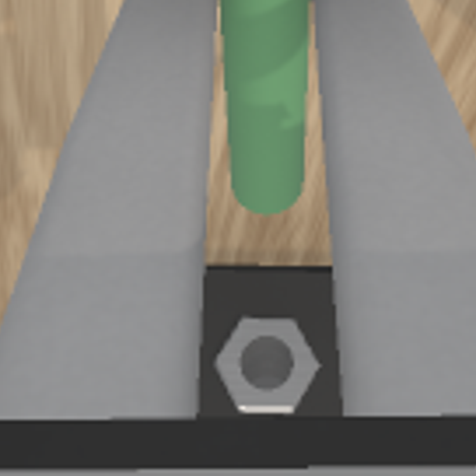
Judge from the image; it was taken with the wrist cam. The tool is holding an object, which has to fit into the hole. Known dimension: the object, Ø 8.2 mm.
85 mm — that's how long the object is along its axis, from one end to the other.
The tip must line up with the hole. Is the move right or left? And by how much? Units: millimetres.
0 mm
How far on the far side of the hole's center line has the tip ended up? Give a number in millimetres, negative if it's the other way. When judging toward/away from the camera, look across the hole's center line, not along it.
-3
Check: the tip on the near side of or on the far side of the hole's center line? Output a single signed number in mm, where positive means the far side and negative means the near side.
-3
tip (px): (267, 180)
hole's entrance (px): (266, 362)
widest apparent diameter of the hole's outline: 54 px
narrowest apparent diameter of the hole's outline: 53 px
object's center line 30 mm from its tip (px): (265, 32)
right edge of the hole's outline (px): (293, 362)
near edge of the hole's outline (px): (267, 389)
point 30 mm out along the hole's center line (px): (265, 288)
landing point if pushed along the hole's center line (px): (269, 380)
